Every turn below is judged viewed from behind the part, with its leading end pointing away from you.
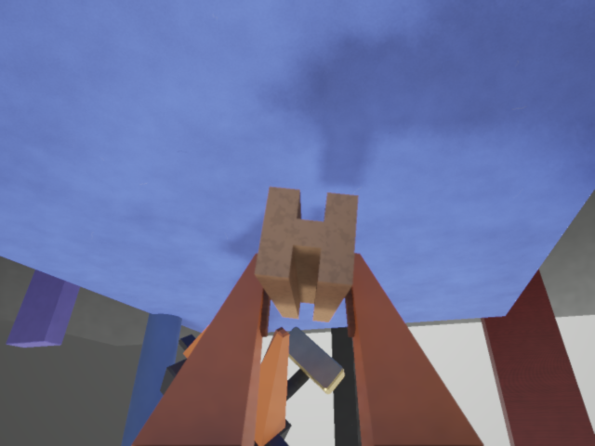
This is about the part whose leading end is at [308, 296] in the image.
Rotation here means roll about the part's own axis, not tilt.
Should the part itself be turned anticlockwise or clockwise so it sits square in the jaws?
anticlockwise
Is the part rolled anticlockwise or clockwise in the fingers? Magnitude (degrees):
6° clockwise
